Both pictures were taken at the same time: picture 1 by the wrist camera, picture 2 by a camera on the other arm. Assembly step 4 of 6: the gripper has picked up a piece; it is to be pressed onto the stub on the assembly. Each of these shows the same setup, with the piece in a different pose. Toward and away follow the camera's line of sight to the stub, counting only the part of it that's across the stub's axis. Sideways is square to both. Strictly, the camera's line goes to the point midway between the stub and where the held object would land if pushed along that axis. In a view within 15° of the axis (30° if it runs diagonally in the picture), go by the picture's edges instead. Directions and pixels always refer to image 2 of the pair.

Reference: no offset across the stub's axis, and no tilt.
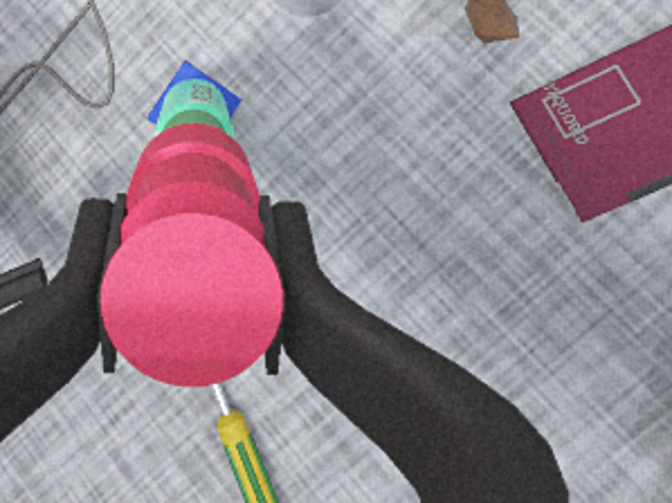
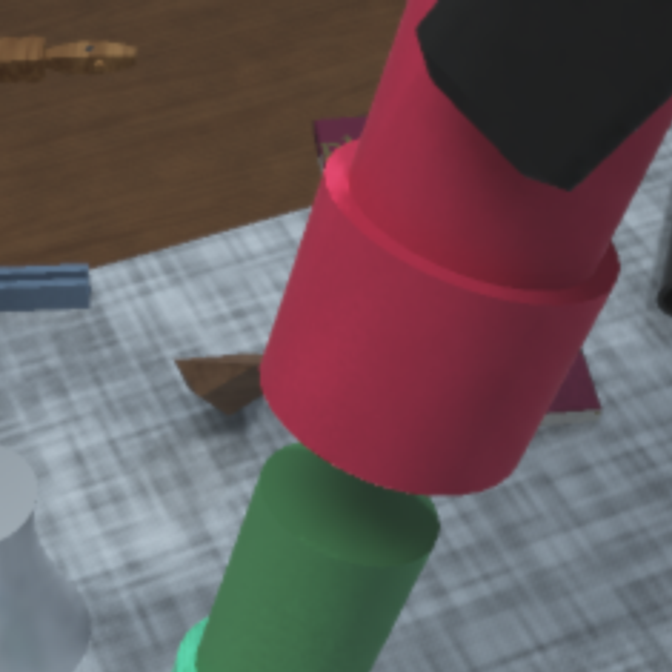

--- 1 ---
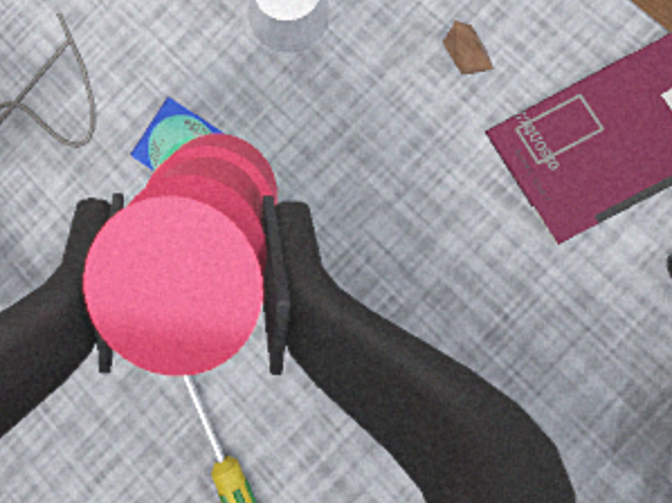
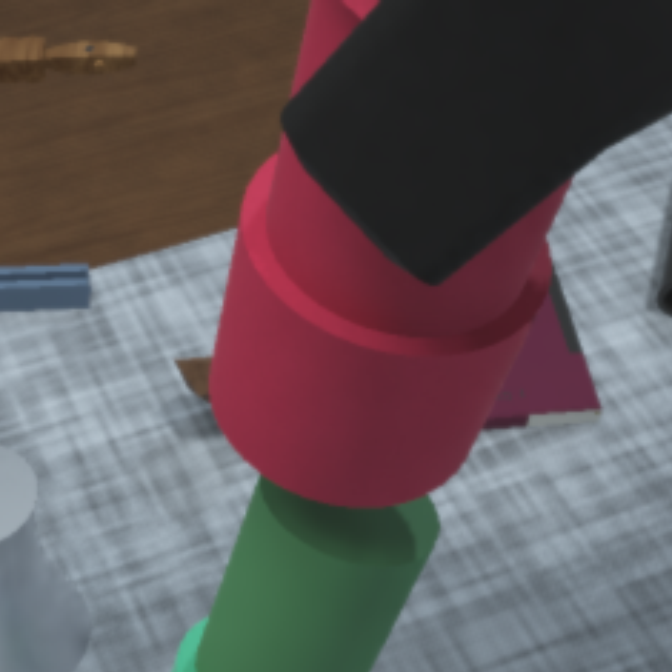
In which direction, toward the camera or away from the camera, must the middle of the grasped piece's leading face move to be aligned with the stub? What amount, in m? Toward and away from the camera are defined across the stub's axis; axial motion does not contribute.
0.000 m
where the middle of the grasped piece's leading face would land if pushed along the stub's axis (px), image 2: [309, 483]

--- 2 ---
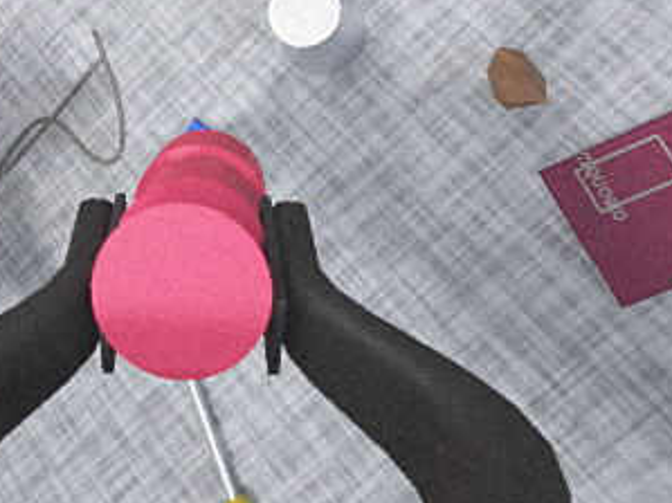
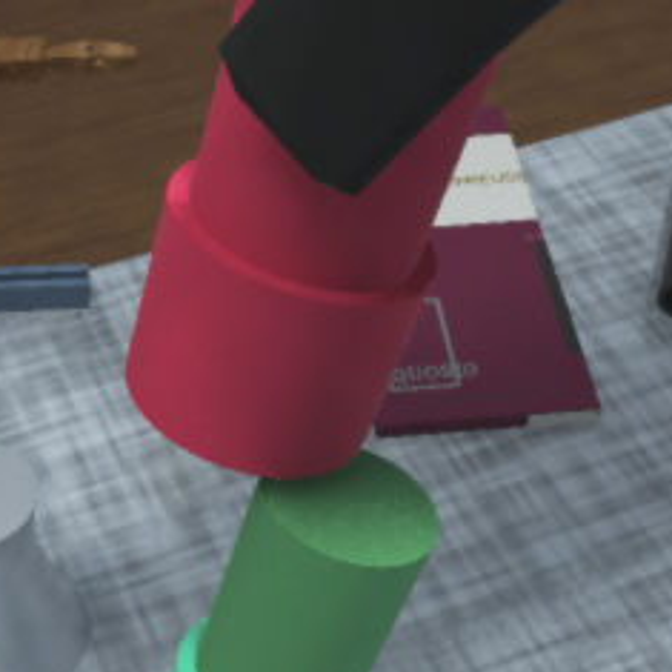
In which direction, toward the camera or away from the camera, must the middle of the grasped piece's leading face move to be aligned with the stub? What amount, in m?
toward, 0.009 m
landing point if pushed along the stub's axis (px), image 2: [241, 415]

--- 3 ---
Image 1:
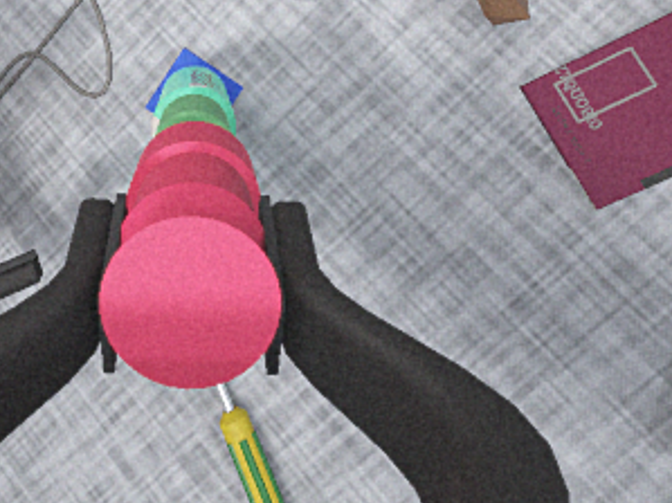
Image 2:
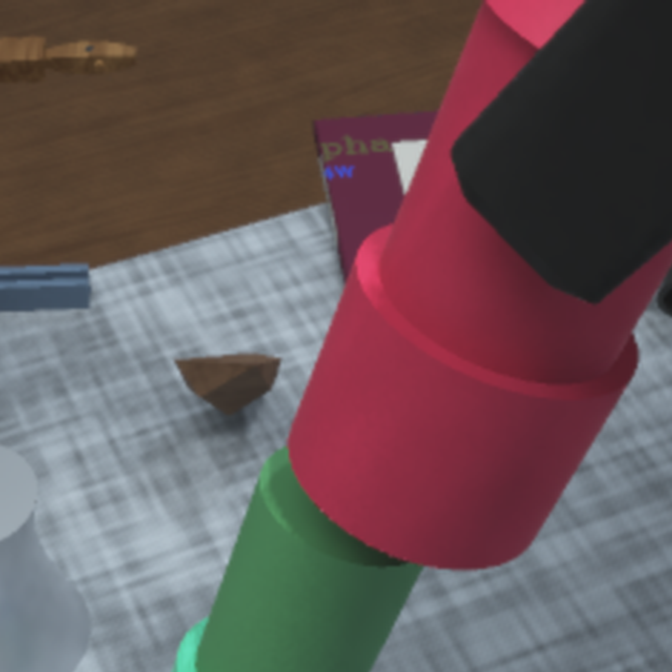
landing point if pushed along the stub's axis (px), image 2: [394, 519]
